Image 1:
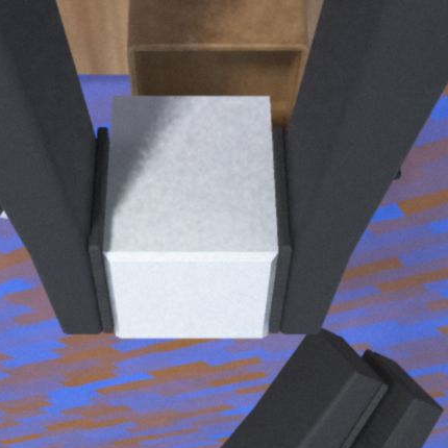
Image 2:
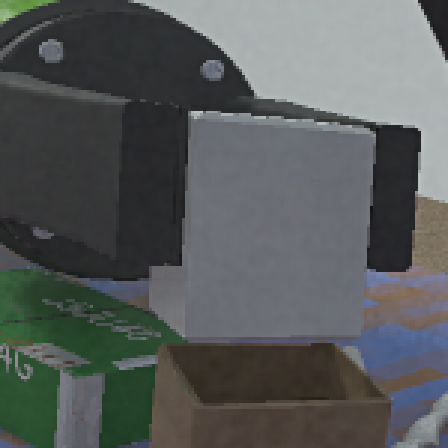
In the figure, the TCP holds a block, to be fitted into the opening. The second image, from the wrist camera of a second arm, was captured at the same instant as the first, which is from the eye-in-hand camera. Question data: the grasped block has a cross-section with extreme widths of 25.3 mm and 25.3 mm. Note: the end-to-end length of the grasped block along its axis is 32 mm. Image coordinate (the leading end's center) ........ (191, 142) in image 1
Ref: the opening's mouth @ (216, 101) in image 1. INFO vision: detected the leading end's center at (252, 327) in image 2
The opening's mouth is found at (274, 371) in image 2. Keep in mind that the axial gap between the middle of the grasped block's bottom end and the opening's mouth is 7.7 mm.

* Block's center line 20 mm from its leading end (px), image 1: (191, 238)
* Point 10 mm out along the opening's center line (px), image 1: (217, 149)
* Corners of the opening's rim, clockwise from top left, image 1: (133, 50), (302, 50), (287, 144), (142, 144)
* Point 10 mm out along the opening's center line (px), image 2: (280, 310)
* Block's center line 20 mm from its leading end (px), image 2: (261, 197)
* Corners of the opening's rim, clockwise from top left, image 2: (165, 345), (332, 344), (387, 398), (202, 404)
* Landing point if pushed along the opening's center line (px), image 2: (248, 374)
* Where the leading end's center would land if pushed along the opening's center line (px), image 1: (191, 106)
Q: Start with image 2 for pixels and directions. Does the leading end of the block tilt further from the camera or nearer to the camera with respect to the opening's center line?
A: Nearer
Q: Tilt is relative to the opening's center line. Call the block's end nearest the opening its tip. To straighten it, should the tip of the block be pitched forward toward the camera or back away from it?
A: The tip should be pitched back away from the camera.
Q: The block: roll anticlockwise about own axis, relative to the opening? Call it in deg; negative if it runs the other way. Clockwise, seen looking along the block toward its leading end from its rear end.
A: 0
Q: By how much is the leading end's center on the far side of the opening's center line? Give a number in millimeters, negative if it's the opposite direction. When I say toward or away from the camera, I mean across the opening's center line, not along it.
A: -3
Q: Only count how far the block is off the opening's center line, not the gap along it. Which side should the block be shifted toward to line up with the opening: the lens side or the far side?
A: the far side
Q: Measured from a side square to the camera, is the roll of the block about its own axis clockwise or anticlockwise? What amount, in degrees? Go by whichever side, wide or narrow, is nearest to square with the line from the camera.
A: 15° anticlockwise
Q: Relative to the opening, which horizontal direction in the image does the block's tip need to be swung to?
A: Left
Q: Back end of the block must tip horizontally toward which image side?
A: Right
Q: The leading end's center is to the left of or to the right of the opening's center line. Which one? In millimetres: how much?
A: 4 mm left
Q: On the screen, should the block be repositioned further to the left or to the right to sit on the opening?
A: It should be repositioned further to the right.
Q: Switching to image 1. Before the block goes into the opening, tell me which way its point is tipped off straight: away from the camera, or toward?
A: Away
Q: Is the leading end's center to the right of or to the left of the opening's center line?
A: Left
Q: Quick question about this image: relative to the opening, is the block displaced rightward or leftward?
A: It's displaced leftward.
